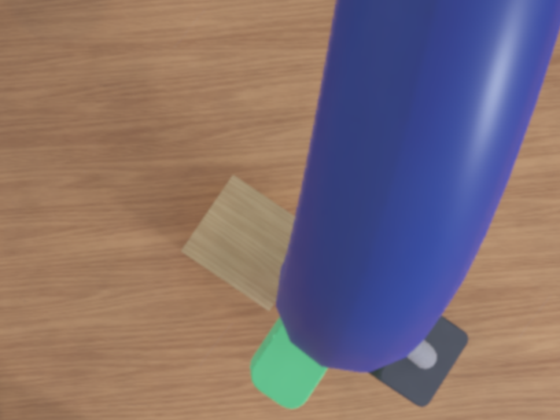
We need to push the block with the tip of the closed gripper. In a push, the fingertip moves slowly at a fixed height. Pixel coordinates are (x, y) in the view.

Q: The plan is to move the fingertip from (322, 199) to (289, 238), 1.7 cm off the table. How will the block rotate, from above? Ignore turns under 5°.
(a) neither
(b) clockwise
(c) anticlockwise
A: b
